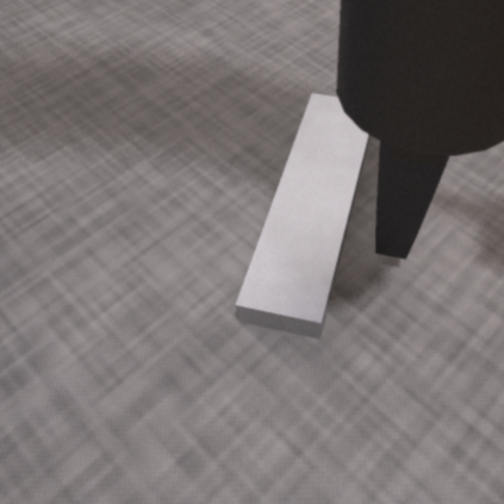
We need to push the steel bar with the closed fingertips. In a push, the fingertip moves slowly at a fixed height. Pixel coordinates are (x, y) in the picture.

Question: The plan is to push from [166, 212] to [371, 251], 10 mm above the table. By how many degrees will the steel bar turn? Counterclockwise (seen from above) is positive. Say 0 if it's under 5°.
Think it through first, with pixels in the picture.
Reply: In the picture, it goes mostly right.
The center of mass is at [315, 200].
The push's line passes below the center of mass.
Pushing right, below the center of mass, turns it counterclockwise.
Answer: 42
